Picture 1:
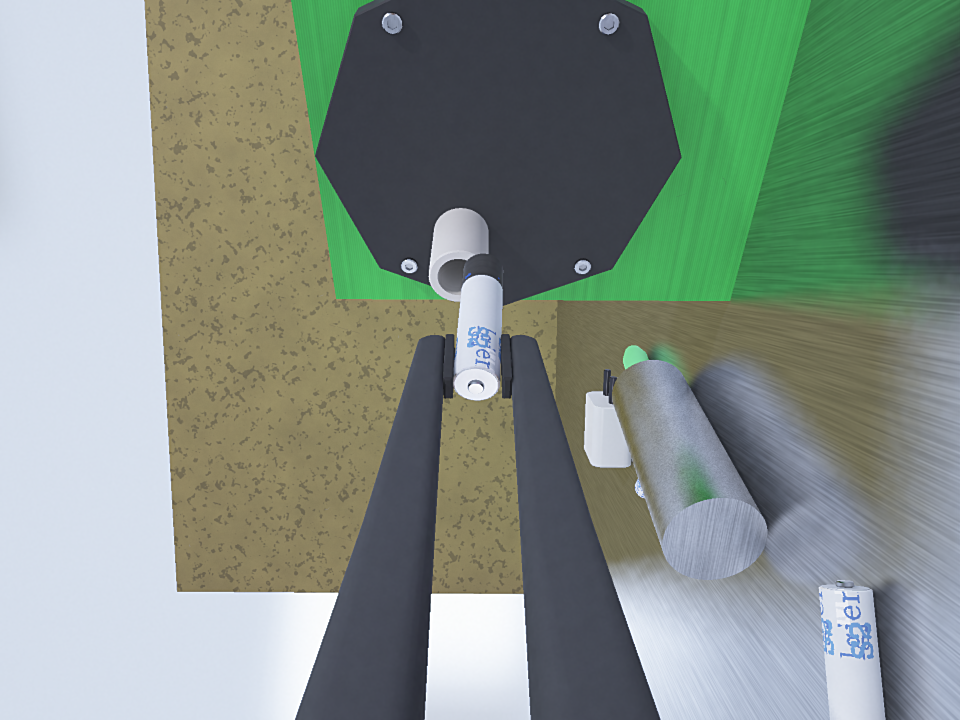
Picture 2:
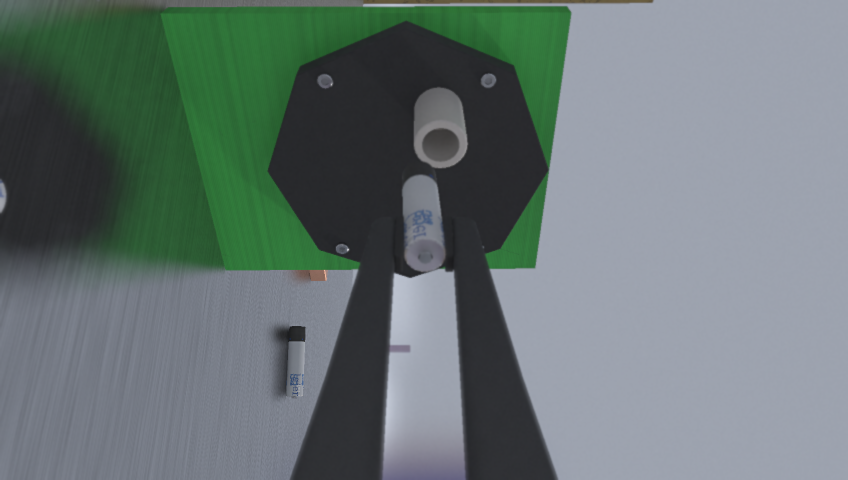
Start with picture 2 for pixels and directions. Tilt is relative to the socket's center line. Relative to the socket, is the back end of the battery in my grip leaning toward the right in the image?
Yes
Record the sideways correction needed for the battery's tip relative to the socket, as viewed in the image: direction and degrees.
Right, 2.1°
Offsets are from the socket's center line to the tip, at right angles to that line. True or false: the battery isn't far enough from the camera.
False
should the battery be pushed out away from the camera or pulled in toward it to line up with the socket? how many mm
pulled in toward the camera, 6.6 mm
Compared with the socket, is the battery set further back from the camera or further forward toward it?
Further back
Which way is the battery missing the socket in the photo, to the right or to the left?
It's missing it to the left.
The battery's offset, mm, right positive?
-7.2 mm
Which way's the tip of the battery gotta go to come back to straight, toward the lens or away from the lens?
Toward
